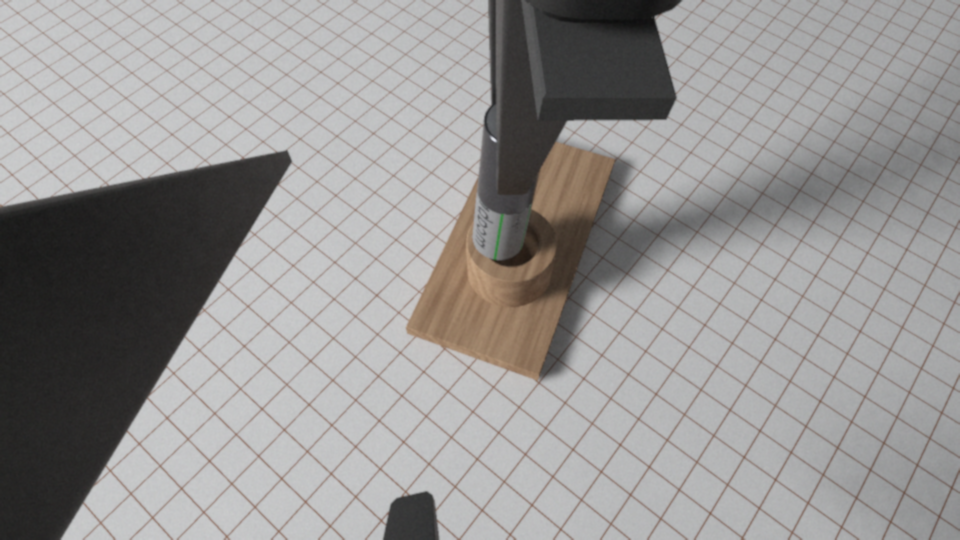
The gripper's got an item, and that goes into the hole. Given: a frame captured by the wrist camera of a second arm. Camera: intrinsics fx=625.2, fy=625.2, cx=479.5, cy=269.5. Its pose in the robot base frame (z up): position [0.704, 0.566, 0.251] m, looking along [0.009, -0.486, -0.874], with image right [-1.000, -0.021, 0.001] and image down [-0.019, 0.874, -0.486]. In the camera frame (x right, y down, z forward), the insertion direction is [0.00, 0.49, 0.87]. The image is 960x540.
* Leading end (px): (498, 237)
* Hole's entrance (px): (511, 241)
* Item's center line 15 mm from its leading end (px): (501, 217)
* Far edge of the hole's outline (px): (513, 218)
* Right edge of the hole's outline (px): (539, 243)
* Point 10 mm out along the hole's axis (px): (512, 228)
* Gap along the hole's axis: 2.5 mm
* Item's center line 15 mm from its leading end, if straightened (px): (499, 217)
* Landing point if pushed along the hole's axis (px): (498, 241)

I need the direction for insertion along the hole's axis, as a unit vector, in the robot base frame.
[0.00, 0.00, -1.00]

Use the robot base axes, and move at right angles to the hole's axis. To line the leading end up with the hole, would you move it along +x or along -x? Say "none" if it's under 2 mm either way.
-x

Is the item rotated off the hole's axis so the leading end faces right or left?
Left

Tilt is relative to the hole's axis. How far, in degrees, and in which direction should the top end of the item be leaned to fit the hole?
3° to the left

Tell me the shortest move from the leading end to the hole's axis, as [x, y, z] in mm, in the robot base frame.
[-5.7, 0.1, 0.0]
